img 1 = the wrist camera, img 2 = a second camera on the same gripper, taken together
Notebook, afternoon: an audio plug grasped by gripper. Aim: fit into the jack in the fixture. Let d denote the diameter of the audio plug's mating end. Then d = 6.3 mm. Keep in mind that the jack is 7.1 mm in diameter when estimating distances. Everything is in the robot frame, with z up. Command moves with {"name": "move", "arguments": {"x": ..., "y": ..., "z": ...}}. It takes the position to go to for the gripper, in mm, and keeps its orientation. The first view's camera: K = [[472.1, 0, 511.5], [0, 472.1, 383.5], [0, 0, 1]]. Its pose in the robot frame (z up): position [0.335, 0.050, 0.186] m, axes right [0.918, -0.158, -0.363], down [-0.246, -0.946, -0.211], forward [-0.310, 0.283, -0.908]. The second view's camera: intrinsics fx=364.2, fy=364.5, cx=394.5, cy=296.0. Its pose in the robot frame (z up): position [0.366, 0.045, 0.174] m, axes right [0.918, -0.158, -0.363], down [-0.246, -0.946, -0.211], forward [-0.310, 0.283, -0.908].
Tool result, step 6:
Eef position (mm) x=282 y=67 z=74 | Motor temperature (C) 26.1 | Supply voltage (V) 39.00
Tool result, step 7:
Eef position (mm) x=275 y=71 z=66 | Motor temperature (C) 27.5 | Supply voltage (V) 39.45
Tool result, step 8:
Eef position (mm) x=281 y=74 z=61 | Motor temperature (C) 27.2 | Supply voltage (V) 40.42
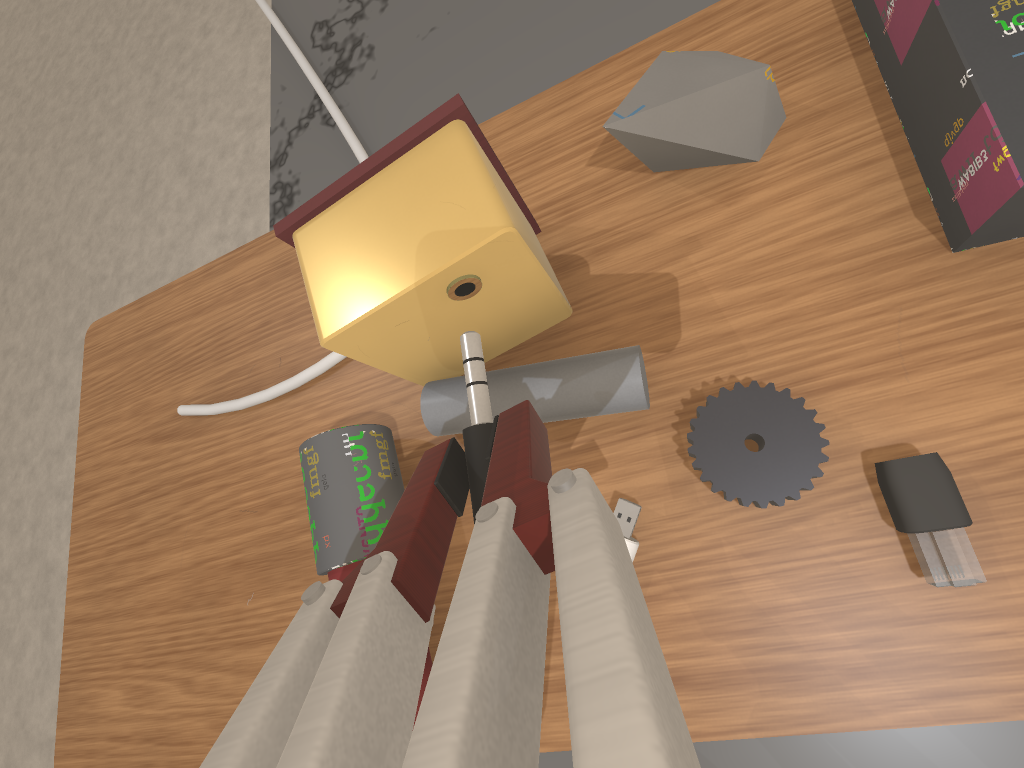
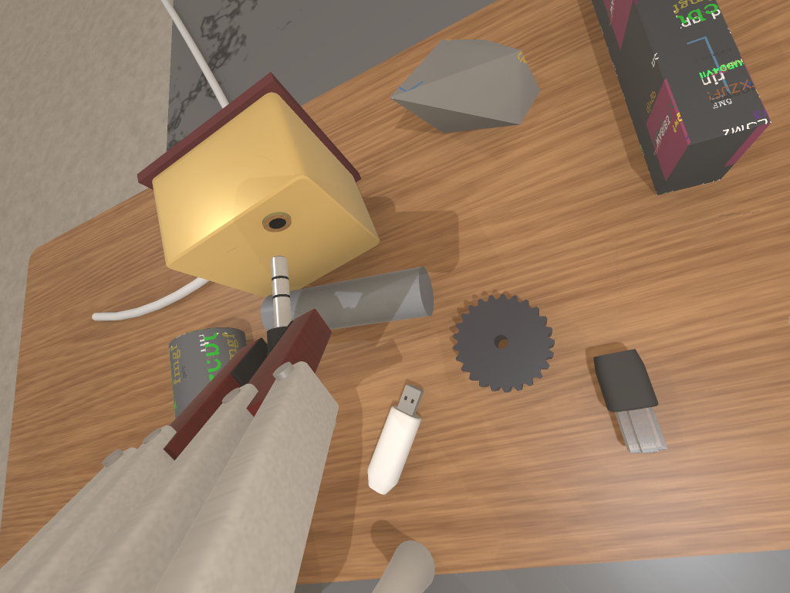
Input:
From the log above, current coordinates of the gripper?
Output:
x=281 y=74 z=61
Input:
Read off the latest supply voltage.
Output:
40.42 V
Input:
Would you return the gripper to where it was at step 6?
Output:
{"name": "move", "arguments": {"x": 282, "y": 67, "z": 74}}
